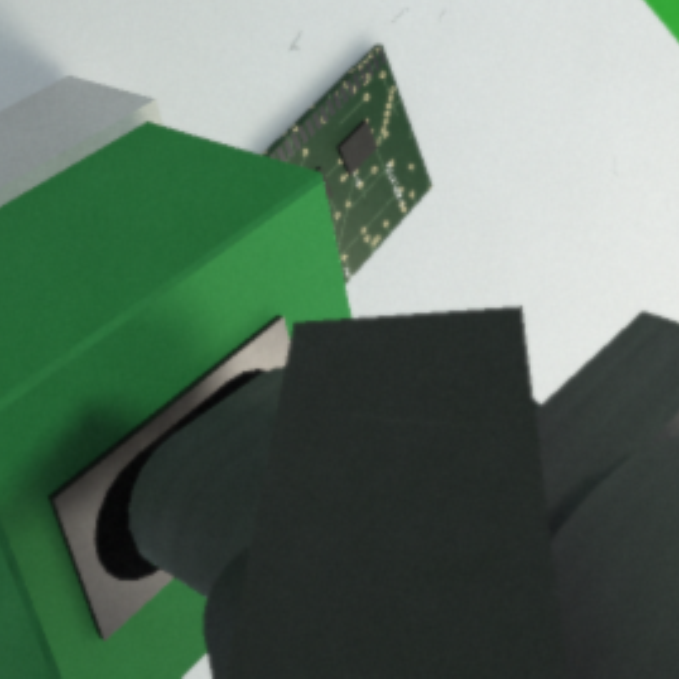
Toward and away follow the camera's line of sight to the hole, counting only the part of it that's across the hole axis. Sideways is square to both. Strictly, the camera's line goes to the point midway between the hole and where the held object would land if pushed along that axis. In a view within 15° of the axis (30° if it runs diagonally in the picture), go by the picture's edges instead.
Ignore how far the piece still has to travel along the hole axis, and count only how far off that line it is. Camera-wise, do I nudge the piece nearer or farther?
farther
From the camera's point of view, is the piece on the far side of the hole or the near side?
The near side
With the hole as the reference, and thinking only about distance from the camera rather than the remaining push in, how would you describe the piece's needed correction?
Further from the camera
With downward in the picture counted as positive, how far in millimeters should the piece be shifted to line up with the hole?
+3 mm
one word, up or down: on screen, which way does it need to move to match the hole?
down
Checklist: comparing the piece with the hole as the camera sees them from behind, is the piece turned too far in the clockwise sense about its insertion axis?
Yes
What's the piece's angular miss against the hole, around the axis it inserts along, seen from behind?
5 degrees clockwise
